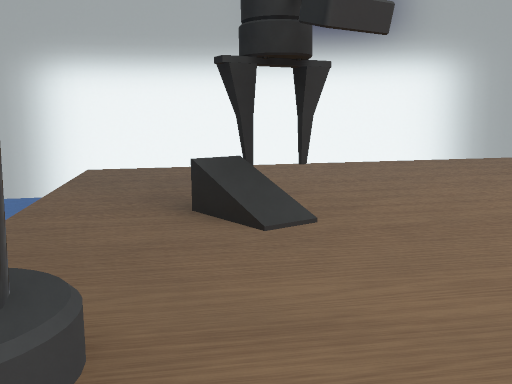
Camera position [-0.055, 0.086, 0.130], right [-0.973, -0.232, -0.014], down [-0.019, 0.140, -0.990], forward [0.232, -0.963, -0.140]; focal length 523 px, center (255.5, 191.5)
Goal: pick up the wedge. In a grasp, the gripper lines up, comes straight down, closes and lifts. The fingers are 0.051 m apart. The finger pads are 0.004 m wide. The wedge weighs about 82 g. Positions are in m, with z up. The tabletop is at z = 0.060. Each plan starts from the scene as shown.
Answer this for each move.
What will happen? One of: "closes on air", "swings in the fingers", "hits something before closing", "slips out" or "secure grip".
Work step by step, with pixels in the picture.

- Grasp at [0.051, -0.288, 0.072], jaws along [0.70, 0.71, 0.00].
Open fingertips: [205, 199] and [264, 193]
Their height above the table: 0.012 m
Way in: clear.
The fingers overlap it by 0.019 m from their tips.
Width at the pads: 0.043 m
Once gripped, the pads press on it head-on.
Weight: about 82 g
Center of mass: [239, 195], 0.007 m horizontally from the middle of where it's gripped
The pads can hold that.
Answer: secure grip

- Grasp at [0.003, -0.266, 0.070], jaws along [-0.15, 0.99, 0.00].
Open fingertips: [292, 212] and [293, 200]
Their height above the table: 0.010 m
Way in: clear.
The fingers overlap it by 0.004 m from their tips.
They meet a corner or a slope.
That's too steep for friction to hold.
Answer: slips out

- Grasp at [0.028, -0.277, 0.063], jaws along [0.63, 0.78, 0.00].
Open fingertips: [233, 216] and [288, 207]
Their height above the table: 0.003 m
Way in: a finger hits the wedge at [231, 190].
Answer: hits something before closing
